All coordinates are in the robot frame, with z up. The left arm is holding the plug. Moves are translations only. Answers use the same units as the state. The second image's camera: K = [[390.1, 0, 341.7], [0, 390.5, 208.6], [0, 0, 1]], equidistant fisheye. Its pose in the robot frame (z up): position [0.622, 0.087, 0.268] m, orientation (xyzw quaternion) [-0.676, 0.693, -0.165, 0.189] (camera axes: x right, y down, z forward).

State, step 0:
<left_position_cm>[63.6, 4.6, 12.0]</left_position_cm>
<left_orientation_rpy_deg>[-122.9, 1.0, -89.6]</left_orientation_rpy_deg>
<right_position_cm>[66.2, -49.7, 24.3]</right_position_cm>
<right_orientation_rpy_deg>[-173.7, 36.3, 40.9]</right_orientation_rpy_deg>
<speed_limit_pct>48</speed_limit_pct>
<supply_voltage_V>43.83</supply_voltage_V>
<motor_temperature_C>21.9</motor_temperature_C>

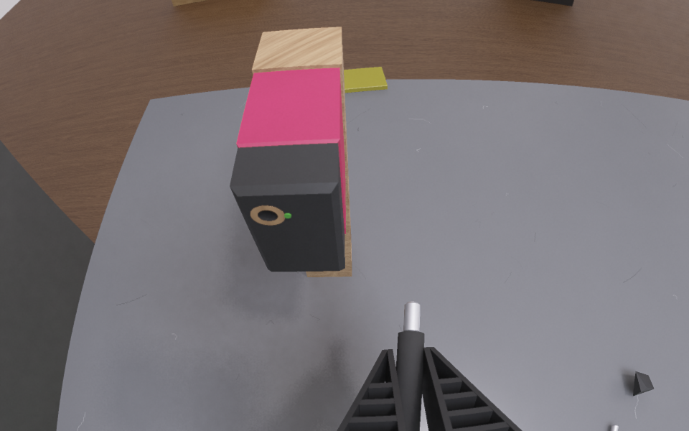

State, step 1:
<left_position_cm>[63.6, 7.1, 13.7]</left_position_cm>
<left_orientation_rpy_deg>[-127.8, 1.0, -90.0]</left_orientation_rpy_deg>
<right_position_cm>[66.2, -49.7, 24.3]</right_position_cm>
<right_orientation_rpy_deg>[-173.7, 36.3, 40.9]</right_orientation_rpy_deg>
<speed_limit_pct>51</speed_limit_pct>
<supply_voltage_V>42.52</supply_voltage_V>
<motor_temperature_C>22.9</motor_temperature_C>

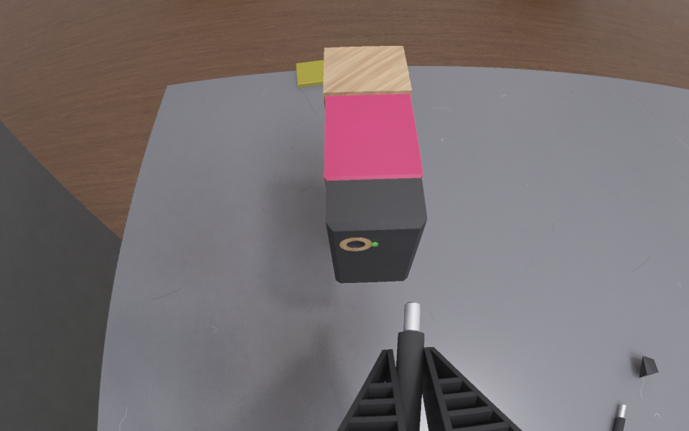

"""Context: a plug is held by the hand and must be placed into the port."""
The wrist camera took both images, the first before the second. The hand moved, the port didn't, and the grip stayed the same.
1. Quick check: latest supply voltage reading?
42.52 V

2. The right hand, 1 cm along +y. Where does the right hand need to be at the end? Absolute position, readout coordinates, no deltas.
[66.2, -48.7, 24.3]

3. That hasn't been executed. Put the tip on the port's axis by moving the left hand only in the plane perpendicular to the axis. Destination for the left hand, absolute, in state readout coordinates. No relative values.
[63.6, 9.0, 15.8]
